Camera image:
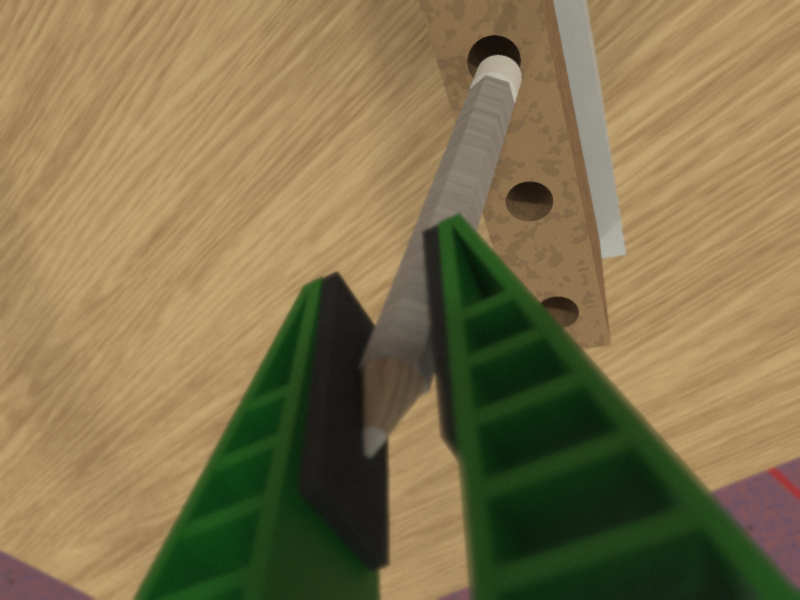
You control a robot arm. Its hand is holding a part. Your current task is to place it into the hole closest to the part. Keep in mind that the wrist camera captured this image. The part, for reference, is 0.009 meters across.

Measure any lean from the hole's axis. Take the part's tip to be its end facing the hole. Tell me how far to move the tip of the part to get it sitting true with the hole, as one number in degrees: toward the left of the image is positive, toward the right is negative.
6°

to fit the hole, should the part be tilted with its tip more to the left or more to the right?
left

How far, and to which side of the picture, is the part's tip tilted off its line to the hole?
6° to the right

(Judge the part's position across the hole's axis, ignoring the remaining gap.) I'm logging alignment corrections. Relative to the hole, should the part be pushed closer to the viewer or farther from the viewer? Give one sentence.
It should be pushed closer to the viewer.

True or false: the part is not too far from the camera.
False

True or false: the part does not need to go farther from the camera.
True

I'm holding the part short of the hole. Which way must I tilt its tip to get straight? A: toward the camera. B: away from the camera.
B

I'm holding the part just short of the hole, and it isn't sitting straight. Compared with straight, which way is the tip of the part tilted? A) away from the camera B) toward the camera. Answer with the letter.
B

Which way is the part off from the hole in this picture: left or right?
right
